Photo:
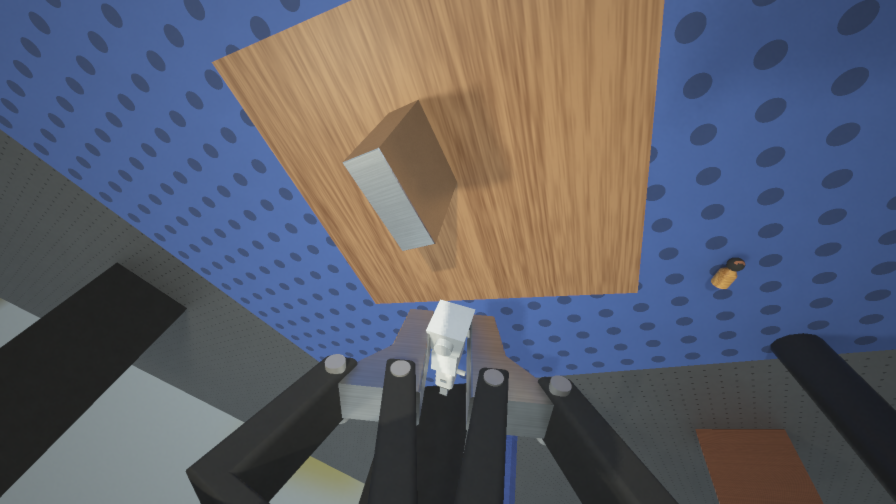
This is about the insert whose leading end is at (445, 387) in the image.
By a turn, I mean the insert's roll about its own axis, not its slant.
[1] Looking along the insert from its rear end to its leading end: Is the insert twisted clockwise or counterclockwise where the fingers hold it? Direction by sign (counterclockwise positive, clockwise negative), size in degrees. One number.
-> -14
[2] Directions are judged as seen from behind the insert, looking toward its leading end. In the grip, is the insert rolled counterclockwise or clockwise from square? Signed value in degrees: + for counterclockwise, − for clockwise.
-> -14
